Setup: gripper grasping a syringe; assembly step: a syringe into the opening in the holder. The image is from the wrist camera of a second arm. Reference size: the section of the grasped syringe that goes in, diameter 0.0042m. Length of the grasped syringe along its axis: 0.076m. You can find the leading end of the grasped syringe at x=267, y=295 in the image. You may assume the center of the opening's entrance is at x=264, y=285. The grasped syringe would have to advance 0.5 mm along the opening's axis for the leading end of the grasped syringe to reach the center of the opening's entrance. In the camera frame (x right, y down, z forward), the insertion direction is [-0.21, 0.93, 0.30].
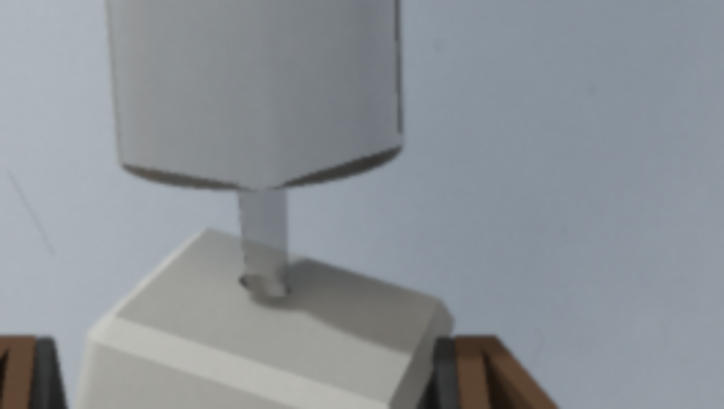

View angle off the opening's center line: 68°
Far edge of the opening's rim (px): x=266, y=276
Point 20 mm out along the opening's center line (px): x=315, y=66
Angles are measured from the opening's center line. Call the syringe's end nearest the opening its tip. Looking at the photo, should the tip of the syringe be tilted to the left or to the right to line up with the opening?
To the left.
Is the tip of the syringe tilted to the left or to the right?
The tip is tilted to the right.
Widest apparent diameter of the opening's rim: 53 px
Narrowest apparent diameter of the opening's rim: 20 px
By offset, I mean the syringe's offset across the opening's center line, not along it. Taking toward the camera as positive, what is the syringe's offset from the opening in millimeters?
3.4 mm
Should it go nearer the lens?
No
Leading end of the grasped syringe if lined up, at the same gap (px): x=265, y=279
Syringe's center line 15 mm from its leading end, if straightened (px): x=306, y=129
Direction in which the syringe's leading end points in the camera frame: [0.05, 0.96, 0.28]
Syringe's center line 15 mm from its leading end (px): x=258, y=124
